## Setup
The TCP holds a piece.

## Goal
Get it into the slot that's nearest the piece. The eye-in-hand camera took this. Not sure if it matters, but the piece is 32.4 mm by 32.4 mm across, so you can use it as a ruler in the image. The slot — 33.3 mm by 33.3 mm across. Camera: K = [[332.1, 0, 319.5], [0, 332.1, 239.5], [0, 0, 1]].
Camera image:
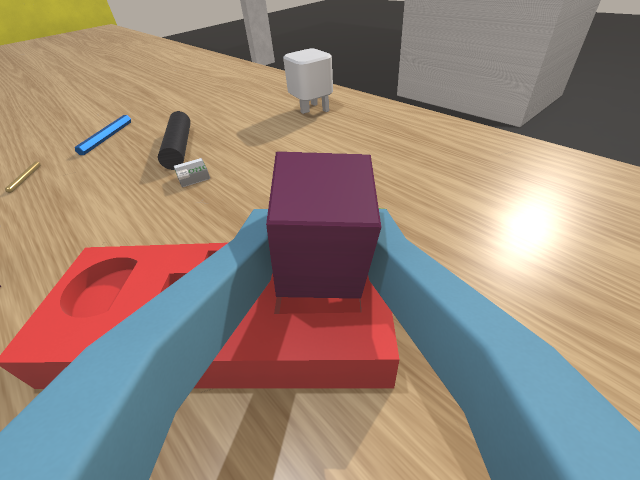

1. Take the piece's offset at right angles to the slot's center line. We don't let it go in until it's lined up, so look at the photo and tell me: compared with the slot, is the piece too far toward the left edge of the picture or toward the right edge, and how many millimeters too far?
Toward the right edge, 0.7 mm

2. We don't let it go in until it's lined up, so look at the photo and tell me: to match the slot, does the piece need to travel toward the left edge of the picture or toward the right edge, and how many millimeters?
Toward the left edge, 0.7 mm

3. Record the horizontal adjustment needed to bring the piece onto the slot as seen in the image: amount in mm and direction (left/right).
0.7 mm left

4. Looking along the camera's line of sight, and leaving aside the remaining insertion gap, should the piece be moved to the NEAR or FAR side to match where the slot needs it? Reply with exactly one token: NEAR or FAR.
NEAR

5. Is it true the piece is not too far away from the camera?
No

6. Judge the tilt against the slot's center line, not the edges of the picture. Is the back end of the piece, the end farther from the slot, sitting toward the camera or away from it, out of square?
Toward the camera

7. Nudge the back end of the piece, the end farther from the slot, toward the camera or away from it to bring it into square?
Away from it

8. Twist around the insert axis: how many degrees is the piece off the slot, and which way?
2°, counterclockwise

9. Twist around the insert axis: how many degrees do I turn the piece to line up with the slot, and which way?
2°, clockwise

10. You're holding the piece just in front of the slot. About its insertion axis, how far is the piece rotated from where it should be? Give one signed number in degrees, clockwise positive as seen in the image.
-2°

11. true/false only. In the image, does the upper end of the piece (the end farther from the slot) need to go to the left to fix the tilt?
true

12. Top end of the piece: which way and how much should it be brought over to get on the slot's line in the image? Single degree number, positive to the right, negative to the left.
-6°

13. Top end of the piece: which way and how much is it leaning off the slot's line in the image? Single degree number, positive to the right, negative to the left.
6°
